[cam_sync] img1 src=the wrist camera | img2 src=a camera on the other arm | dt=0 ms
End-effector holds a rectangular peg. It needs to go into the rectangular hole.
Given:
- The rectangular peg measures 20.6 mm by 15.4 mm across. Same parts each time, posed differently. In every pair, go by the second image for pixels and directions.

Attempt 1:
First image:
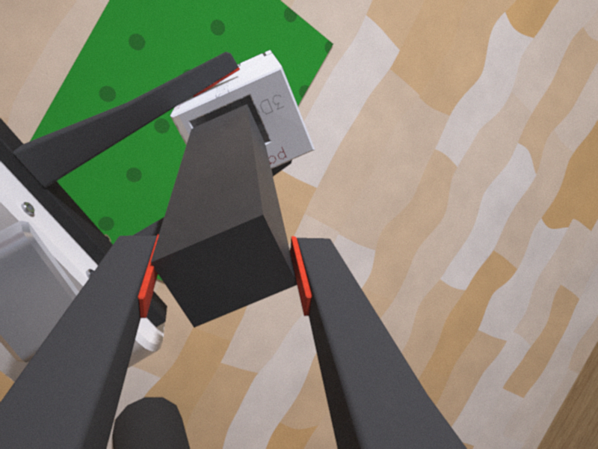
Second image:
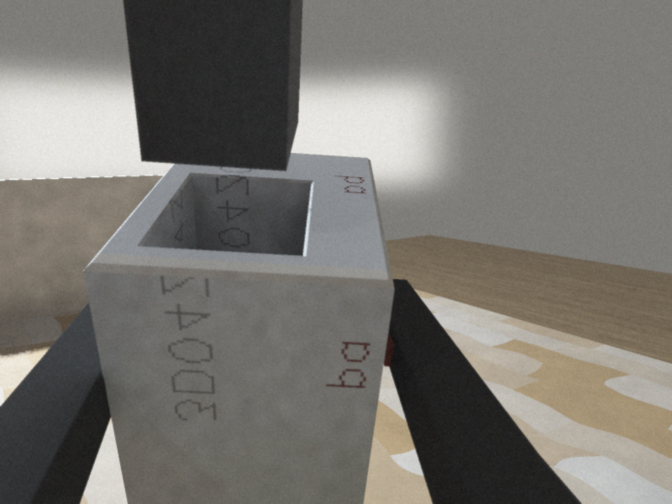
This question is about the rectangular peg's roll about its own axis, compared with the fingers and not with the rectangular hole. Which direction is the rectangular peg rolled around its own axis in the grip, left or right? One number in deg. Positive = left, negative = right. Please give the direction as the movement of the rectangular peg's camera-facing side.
-27
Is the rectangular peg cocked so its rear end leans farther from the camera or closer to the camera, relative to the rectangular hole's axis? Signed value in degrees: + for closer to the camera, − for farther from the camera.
0
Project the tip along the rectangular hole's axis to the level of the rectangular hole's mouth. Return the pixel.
(233, 208)
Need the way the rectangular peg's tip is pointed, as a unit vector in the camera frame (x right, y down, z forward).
[-0.07, 0.88, 0.47]

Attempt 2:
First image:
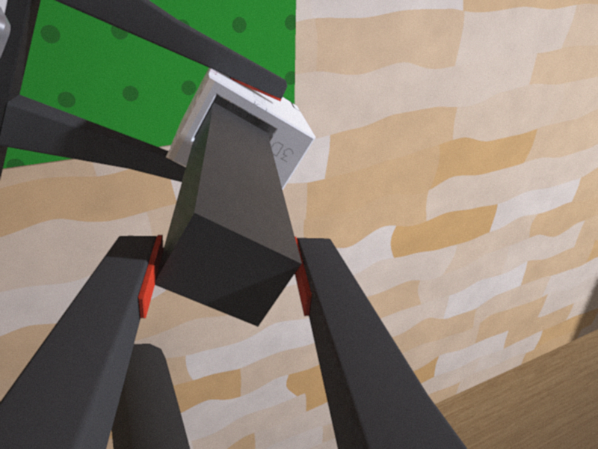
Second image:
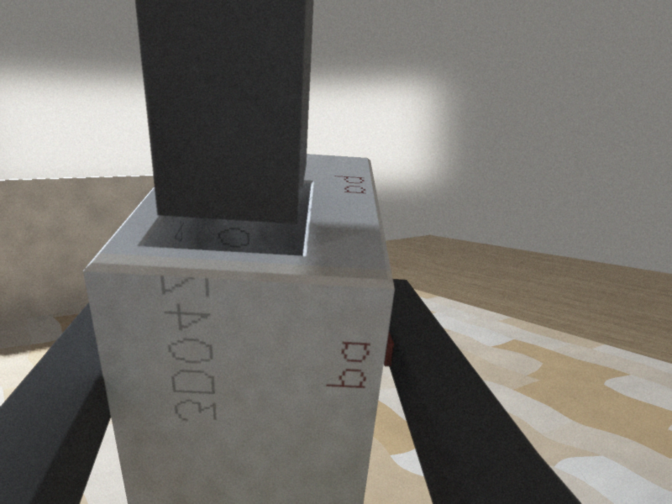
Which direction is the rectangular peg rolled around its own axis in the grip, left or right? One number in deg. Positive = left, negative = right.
27
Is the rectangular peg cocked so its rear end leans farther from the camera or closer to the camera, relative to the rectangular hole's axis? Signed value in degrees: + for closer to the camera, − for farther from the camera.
0
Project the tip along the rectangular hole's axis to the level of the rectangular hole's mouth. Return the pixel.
(242, 212)
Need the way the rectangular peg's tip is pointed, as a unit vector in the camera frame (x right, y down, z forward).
[-0.07, 0.88, 0.47]

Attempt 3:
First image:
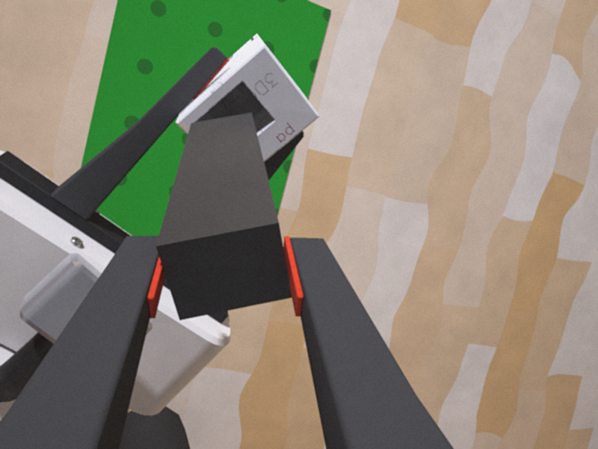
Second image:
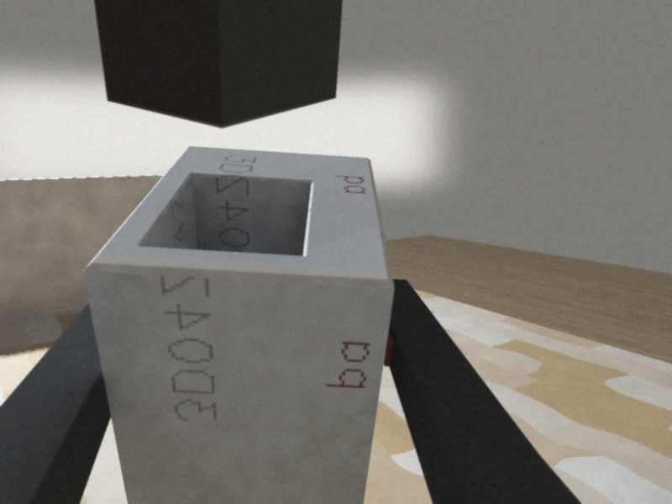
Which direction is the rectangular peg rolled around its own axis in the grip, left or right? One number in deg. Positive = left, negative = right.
-13
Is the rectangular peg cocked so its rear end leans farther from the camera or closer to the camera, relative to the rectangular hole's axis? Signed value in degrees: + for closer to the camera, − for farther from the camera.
-1
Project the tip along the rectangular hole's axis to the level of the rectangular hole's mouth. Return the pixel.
(234, 221)
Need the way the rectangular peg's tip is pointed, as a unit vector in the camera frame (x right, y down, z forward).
[-0.07, 0.89, 0.46]

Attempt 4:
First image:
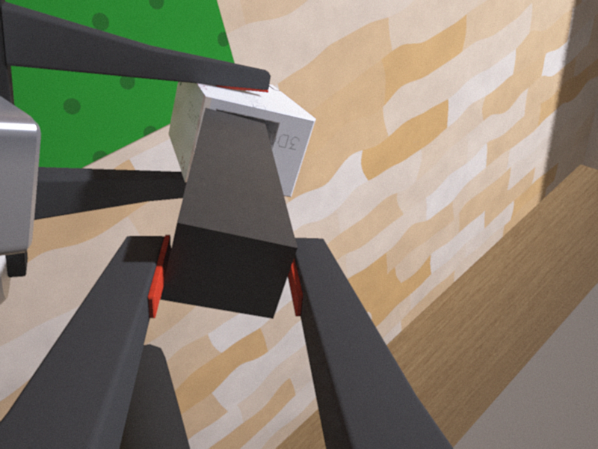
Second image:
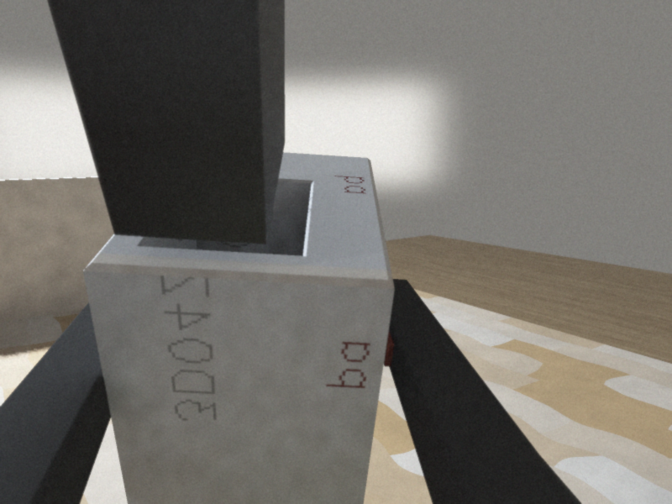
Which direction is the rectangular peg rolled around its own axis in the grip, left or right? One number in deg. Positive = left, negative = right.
13
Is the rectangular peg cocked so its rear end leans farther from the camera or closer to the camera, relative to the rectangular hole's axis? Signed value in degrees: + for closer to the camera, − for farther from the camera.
13
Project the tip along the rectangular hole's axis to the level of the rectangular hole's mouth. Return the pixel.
(213, 228)
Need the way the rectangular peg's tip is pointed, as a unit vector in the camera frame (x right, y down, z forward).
[-0.06, 0.75, 0.66]

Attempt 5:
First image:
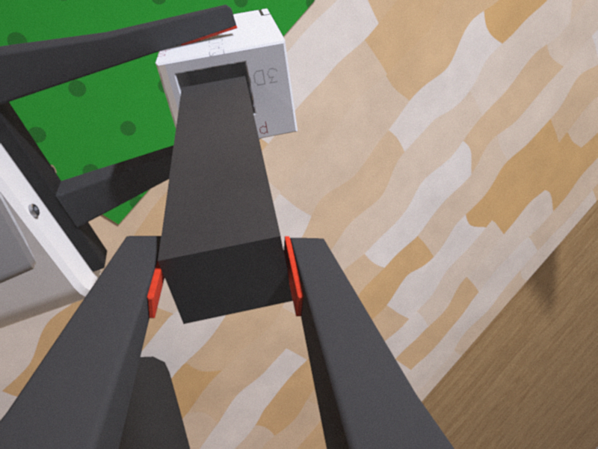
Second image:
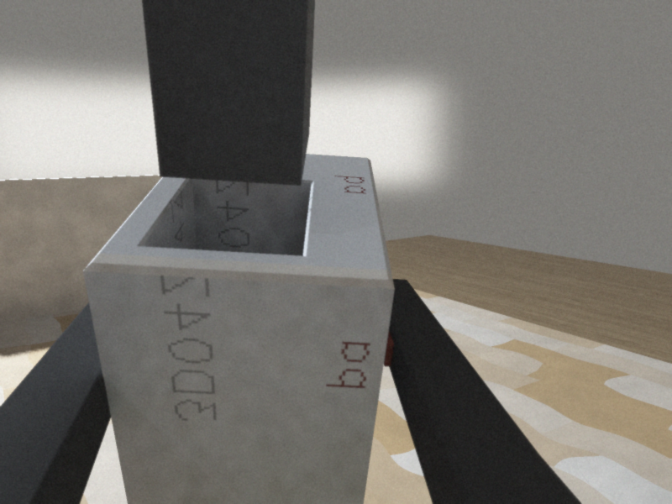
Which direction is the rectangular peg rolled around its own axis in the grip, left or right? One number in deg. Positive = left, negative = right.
-13
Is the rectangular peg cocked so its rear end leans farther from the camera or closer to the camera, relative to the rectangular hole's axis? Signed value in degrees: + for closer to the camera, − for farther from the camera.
0
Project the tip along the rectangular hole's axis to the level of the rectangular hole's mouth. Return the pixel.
(246, 207)
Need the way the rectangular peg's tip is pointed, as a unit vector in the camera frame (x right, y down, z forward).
[-0.07, 0.88, 0.48]

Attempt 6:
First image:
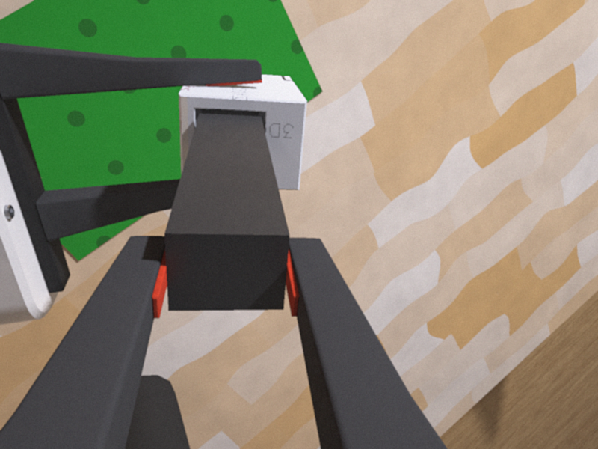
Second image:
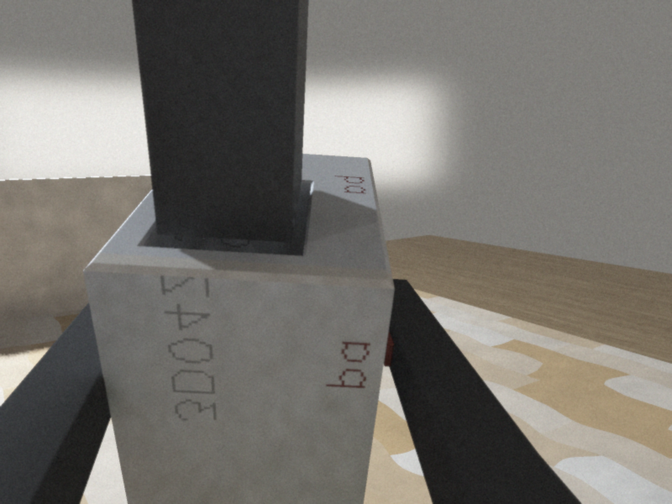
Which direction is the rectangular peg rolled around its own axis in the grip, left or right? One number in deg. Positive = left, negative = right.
0
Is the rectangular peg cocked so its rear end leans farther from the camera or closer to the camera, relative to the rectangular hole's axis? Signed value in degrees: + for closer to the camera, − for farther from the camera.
0
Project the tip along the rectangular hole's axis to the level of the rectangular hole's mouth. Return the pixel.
(239, 208)
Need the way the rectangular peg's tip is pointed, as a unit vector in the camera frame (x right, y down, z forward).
[-0.07, 0.88, 0.48]
